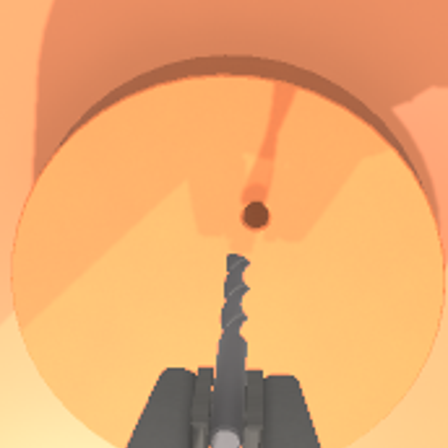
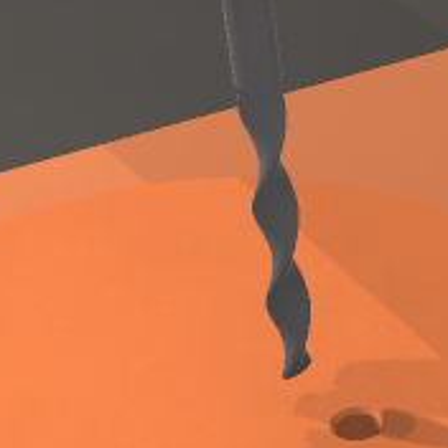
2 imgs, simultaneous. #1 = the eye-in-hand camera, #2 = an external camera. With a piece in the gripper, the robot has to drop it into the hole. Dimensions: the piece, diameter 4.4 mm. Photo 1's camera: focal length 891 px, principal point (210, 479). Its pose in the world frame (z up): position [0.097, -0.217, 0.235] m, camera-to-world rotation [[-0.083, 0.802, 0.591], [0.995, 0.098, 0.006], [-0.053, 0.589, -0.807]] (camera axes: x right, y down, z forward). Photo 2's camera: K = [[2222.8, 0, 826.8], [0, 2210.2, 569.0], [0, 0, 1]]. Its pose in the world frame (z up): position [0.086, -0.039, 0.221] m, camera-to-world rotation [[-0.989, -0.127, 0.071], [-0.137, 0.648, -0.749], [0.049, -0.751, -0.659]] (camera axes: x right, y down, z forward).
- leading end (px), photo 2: (296, 367)
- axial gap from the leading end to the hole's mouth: 4.4 mm
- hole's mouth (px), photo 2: (357, 423)
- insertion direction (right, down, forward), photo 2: [-0.05, 0.75, 0.66]
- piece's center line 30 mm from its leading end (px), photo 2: (261, 108)

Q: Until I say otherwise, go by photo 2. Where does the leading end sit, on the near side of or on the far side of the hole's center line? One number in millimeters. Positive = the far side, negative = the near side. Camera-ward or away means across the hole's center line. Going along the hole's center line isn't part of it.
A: 4.6

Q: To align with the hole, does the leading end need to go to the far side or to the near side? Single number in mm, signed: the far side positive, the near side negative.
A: -4.6
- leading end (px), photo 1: (238, 260)
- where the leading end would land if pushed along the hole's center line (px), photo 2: (301, 402)
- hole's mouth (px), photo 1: (256, 216)
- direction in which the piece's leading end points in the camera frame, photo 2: [-0.05, 0.75, 0.66]
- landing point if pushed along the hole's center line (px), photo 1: (239, 250)
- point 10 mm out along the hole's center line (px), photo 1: (255, 236)

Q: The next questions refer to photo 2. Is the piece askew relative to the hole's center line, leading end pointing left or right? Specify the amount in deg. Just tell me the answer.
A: 0°
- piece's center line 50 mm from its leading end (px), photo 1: (228, 405)

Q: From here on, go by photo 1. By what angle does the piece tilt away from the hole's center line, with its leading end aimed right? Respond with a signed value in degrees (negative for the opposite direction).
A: 0
